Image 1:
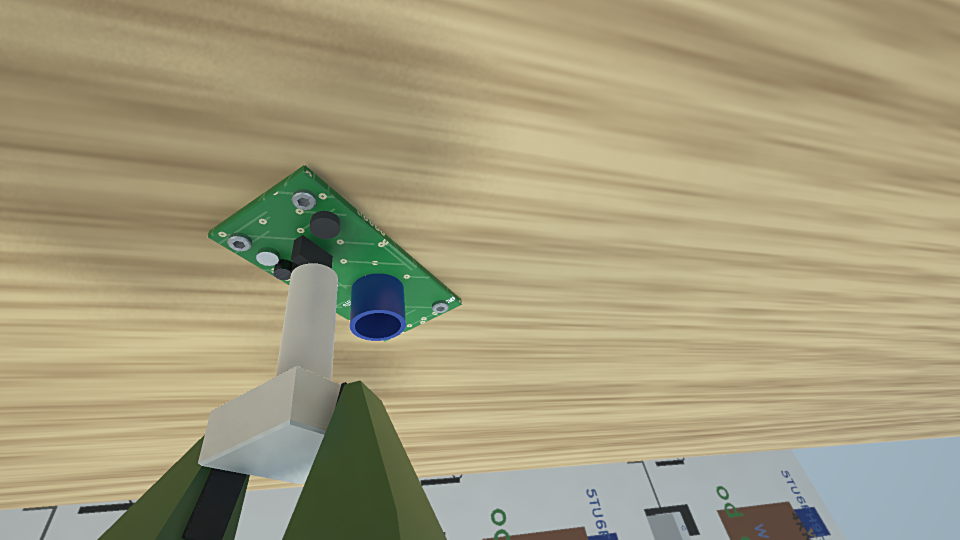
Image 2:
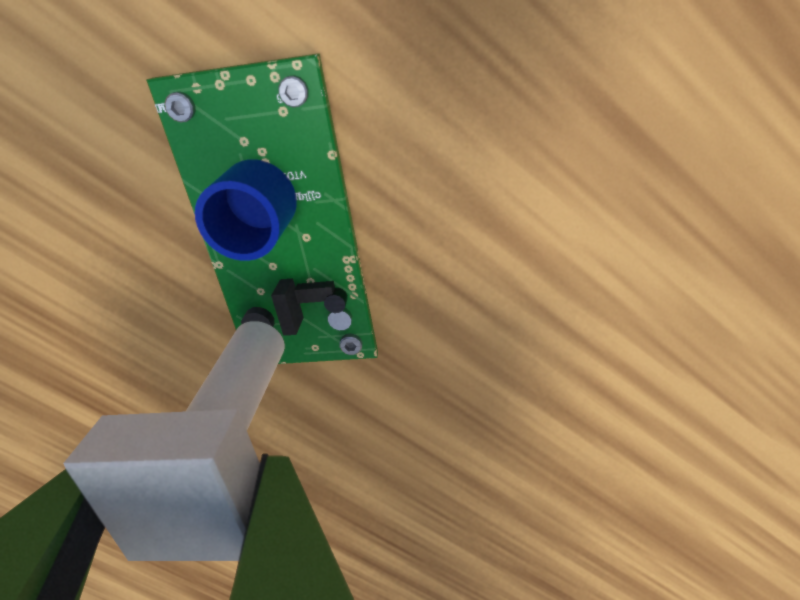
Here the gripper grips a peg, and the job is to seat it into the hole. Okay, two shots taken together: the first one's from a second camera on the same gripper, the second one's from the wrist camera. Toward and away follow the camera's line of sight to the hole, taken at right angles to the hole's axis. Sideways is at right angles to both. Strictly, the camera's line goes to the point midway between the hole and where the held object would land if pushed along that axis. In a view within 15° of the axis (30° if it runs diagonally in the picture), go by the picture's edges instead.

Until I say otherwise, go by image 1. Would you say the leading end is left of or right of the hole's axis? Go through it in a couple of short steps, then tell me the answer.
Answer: Leading end at [314, 276], hole at [378, 326]
Gap along the axis ≈ 0.2 mm
Pushed straight in, it lands at [314, 276]
Its miss has a component of 65.2 px left
Scale that way ≈ 3.86 px/mm
Offset = 65.2 / 3.86 = 16.9 mm
So: Left

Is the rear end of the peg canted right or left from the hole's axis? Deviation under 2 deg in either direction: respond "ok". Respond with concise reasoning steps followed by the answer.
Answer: Leading end at [314, 276]
30 mm back along its center line: [302, 390]
If it were straight, that would be at [301, 391]
The difference has a component of 1.8 px right
At about 5.32 px/mm, that's 1.8 / 5.32 = 0.3 mm
Its rear end leans asin(0.3 / 30) = 1° that way, so its leading end points left
So: ok

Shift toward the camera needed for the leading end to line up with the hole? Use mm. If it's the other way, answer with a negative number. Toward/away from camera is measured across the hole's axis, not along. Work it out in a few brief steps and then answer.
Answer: Image 1: leading end at [314, 276], hole at [378, 326]
Image 2: leading end at [260, 341], hole at [237, 222]
Let g be the gap along the axis, d the offset away from image 1's camera, and s the offset to the right in image 1
s ≈ -16.9 mm
In image 1 it looks -12.5 mm out along the axis: 0.83 g + 0.56 d + 0.04 s = -12.5
In image 2 it looks 16.5 mm out along the axis: 0.52 g - 0.85 d + 0.11 s = 16.5
Solving: g = 0.2 mm, d = -21.5 mm
So: -21.5
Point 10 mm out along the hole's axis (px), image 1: [378, 356]
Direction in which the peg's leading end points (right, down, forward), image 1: [-0.16, -0.74, 0.65]
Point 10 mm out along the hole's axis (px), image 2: [217, 245]
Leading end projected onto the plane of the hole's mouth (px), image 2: [260, 340]
